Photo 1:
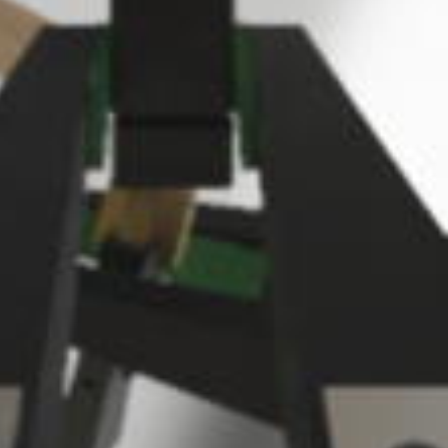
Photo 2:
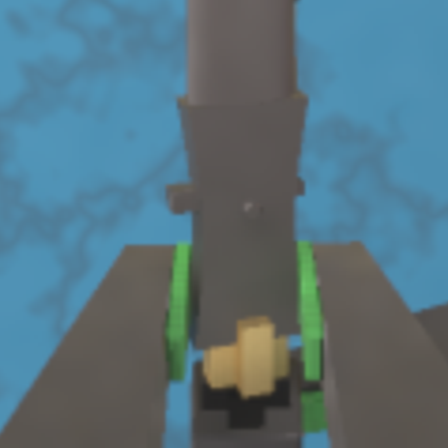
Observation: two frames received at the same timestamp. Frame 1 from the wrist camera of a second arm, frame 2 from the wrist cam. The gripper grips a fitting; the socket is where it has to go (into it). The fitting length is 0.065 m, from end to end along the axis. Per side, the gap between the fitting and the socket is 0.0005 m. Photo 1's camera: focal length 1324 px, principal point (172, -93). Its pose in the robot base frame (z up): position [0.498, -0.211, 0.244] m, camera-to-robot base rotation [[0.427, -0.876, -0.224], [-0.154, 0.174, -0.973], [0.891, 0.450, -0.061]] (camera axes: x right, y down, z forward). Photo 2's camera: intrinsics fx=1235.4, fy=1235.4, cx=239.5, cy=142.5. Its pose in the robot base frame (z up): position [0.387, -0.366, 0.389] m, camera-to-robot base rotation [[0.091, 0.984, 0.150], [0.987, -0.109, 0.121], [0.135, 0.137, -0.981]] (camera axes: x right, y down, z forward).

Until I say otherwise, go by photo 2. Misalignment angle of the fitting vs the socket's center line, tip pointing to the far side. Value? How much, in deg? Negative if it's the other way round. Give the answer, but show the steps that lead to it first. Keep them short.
Tip at (245, 375)
30 mm back along its center line: (242, 139)
If it were straight, that would be at (239, 171)
The difference has a component of 39.4 px to the far side
At about 5.21 px/mm, that's 39.4 / 5.21 = 7.6 mm
Its back end leans asin(7.6 / 30) = 15° that way, so its tip points to the near side
=> -15

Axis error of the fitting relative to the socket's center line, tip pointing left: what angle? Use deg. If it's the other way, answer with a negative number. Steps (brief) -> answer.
Tip at (245, 375)
30 mm back along its center line: (242, 139)
If it were straight, that would be at (239, 171)
The difference has a component of 3.7 px right
At about 9.19 px/mm, that's 3.7 / 9.19 = 0.4 mm
Its back end leans asin(0.4 / 30) = 1° that way, so its tip points left
=> 1

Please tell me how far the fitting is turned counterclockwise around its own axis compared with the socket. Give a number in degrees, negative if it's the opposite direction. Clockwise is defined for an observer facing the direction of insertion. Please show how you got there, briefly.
Across its tip, its midline runs from (209, 381) to (282, 369)
Matched to the socket, that would run from (207, 376) to (284, 375)
So it's rolled about 17° counterclockwise
=> 17

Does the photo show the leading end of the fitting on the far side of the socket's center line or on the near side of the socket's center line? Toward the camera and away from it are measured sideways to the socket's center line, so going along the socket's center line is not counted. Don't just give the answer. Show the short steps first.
Photo 2: tip at (245, 375), socket at (245, 395)
Photo 1: tip at (155, 180), socket at (172, 168)
Let g be the gap along the axis, d the offset away from photo 2's camera, and s the offset to the right in photo 2
s ≈ 0.1 mm
In photo 2 it looks 2.3 mm out along the axis: 0.7 g + 0.71 d = 2.3
In photo 1 it looks -1.9 mm across the axis (right is positive): -1.0 d - 0.01 s = -1.9
Solving: g = 1.4 mm, d = 1.9 mm
=> far side

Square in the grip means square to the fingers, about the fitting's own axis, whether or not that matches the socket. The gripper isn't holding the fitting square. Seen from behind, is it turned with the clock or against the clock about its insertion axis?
It's turned against the clock.

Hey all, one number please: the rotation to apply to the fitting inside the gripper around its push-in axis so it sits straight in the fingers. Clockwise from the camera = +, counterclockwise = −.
17°

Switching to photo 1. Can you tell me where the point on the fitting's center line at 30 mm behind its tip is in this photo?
(91, 418)

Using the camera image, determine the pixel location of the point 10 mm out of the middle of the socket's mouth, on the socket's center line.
(172, 251)

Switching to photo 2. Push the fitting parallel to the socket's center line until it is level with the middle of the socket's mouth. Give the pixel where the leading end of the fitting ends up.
(246, 383)

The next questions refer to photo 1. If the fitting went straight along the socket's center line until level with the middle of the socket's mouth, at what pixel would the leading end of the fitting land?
(155, 168)

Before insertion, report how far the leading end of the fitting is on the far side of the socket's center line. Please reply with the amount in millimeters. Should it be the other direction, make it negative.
0.0

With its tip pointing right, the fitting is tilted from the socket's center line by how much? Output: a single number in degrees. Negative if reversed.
15

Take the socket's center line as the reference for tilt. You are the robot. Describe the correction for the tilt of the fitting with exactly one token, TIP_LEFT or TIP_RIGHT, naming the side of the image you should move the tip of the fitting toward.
TIP_LEFT
